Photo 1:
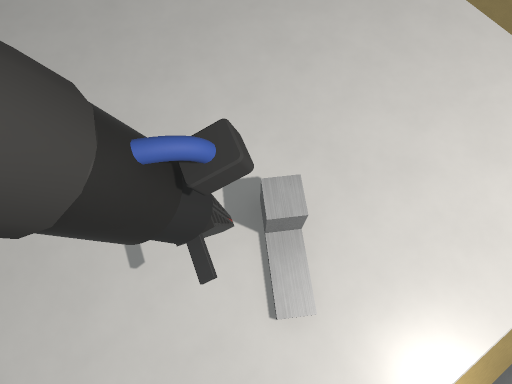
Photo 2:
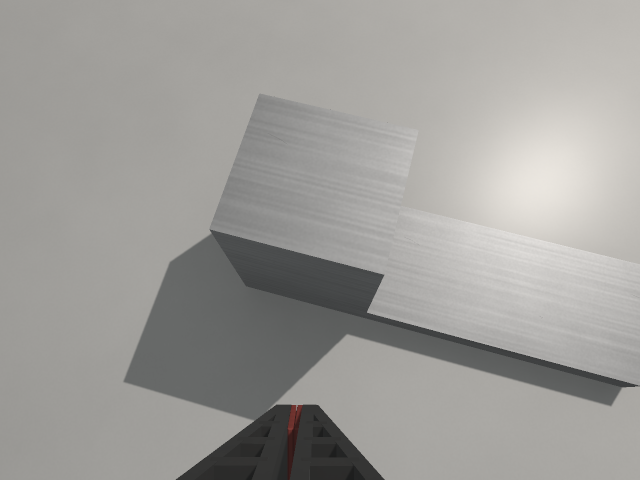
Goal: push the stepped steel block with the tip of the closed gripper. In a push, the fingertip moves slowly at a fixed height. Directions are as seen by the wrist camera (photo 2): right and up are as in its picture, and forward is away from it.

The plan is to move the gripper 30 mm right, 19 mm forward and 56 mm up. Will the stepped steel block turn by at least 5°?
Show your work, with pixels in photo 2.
The push goes from (297, 429) to (390, 236).
In photo 2, it goes mostly up.
The center of mass is at (371, 241).
The push's line passes right of the center of mass.
Pushing up, right of the center of mass, turns it counterclockwise.
Answer: Yes

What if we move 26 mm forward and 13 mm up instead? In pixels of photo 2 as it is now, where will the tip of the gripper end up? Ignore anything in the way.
(300, 360)
